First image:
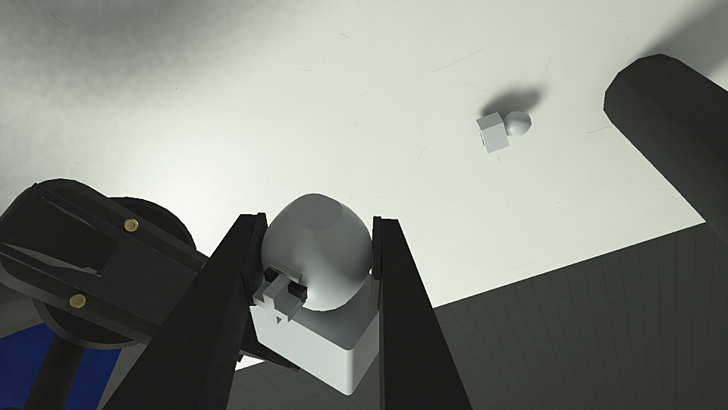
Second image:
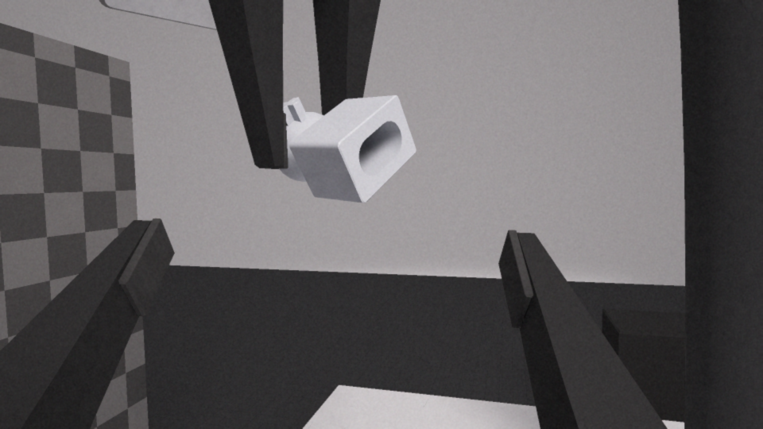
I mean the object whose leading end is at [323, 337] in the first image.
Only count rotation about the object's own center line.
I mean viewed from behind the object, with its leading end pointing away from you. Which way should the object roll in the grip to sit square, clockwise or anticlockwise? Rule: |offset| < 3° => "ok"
anticlockwise

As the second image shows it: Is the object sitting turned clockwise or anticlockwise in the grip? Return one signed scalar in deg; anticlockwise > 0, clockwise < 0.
+30
